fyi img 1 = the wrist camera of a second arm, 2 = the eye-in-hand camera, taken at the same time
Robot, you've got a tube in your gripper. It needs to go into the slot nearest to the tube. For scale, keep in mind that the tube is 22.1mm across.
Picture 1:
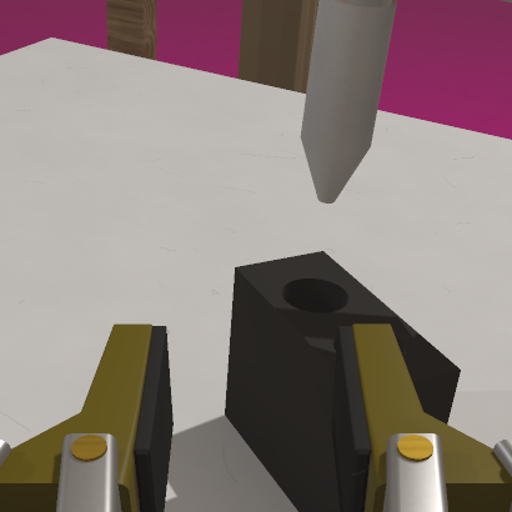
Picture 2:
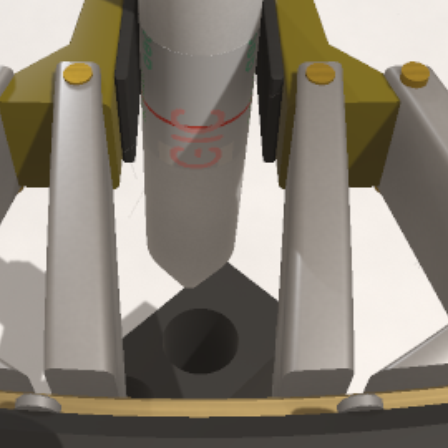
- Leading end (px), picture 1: (326, 199)
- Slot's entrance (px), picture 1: (315, 295)
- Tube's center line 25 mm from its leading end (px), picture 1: (338, 124)
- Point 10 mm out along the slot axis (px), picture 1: (318, 270)
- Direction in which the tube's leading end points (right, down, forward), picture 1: [-0.10, 0.83, 0.55]
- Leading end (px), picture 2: (189, 279)
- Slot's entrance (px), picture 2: (200, 340)
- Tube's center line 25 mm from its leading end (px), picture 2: (191, 228)
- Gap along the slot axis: 37.4 mm
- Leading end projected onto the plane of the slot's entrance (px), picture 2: (190, 341)
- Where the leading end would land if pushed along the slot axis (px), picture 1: (313, 299)
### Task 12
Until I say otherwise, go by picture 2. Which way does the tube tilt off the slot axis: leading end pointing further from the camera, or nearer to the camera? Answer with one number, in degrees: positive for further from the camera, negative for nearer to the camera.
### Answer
1
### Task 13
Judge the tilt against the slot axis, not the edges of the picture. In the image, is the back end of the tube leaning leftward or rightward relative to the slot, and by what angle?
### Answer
Rightward, 2°
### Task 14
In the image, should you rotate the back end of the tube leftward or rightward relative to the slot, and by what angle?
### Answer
Leftward, 2°
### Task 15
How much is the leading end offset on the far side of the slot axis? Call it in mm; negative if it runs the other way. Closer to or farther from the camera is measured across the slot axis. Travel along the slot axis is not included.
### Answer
-0.1
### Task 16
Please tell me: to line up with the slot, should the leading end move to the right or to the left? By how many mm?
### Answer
3.1 mm right
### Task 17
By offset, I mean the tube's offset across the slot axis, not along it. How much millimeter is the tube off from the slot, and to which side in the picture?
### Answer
3.1 mm to the left
